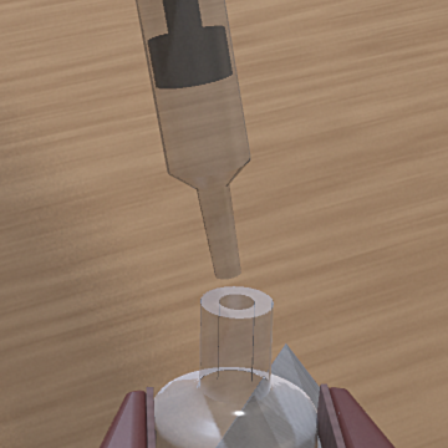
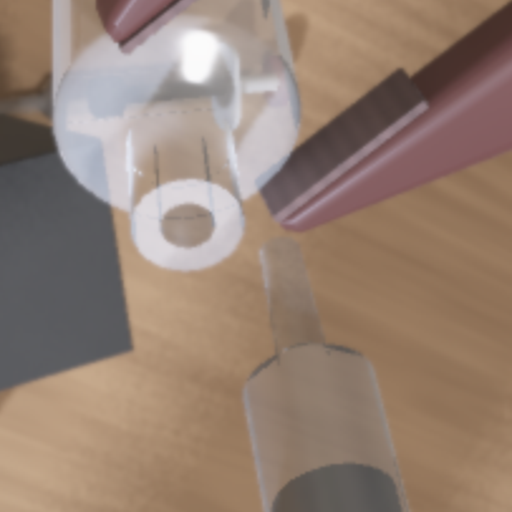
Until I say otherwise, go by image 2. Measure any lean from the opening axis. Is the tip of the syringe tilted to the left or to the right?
The tip is tilted to the left.

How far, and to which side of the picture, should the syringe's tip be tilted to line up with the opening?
2.7° to the right

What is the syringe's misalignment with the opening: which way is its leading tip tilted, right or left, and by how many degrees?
Left, 2.7 degrees

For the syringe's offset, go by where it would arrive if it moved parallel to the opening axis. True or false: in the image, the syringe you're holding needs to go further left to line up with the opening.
True

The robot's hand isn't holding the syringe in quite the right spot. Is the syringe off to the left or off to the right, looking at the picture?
It's off to the right.

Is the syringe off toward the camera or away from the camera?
toward the camera

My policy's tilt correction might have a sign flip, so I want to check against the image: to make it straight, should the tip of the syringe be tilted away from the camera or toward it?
The tip should be tilted away from the camera.
